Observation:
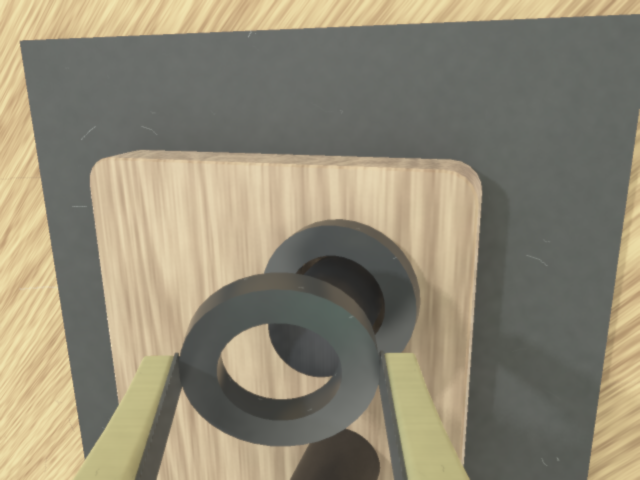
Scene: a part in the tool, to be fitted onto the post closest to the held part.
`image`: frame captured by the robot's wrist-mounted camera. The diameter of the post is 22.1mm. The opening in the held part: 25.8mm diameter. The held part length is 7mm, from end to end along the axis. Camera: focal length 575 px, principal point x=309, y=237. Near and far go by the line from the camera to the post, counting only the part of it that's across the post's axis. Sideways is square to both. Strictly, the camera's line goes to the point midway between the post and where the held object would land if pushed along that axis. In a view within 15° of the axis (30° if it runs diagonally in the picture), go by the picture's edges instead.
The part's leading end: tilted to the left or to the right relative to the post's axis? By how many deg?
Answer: 22 degrees left
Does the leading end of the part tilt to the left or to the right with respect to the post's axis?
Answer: Left
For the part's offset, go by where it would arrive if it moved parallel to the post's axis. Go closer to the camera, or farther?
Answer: Closer.
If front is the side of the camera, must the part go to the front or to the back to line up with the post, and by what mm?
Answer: To the front, 3 mm.
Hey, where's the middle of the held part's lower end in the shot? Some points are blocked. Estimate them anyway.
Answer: x=280, y=353
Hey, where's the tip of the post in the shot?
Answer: x=312, y=334
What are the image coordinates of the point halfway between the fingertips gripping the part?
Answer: x=280, y=366
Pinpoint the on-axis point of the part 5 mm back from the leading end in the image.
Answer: x=279, y=369
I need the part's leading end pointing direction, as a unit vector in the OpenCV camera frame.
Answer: [0.00, -0.46, 0.89]
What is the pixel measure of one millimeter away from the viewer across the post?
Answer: 3.7
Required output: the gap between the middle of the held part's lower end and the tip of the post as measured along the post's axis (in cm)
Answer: 0.9
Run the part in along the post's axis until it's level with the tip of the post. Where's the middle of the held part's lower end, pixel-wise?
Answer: x=295, y=335
